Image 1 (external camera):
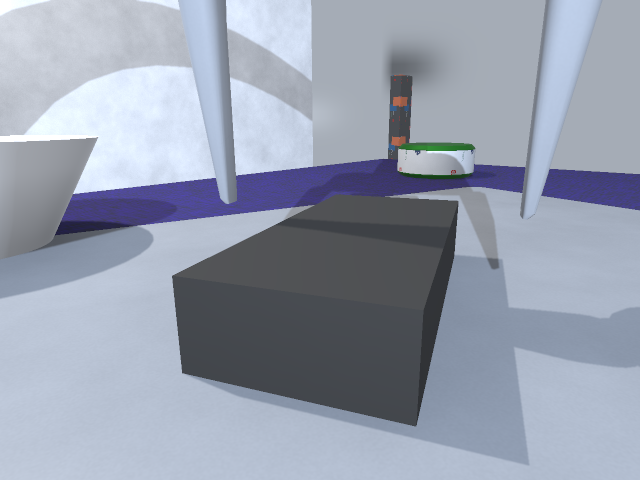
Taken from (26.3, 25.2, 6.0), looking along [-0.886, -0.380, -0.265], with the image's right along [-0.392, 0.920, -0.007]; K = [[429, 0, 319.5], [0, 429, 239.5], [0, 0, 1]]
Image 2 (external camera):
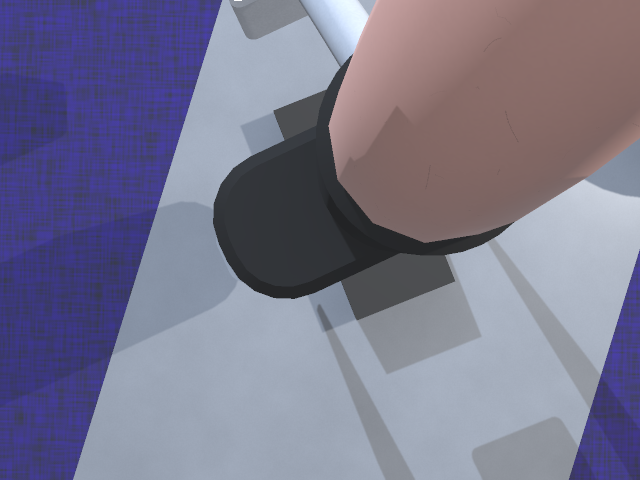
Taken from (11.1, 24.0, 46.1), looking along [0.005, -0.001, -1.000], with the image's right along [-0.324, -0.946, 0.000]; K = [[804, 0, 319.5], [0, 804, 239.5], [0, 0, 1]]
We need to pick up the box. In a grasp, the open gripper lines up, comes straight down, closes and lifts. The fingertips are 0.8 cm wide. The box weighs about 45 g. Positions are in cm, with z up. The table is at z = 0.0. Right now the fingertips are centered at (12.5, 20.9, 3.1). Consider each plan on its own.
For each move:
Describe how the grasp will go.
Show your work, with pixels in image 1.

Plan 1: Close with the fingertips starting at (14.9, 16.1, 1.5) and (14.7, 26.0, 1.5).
Open fingertips: (207, 257) and (522, 297)
Their height above the table: 1.5 cm
Way in: clear.
The fingers overlap it by 1.1 cm from their tips.
Width at the pads: 5.7 cm
Once gripped, the pads press on it head-on.
Weight: about 45 g
Center of mass: (359, 262), 2.0 cm horizontally from the middle of where it's gripped
The pads can hold that.
Answer: It's held firmly, and lifts cleanly.

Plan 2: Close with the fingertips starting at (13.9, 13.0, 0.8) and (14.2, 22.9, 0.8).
Open fingertips: (160, 258) and (408, 297)
Their height above the table: 0.8 cm
Way in: a finger hits the box at (414, 241).
Answer: A finger hits the box on the way in.
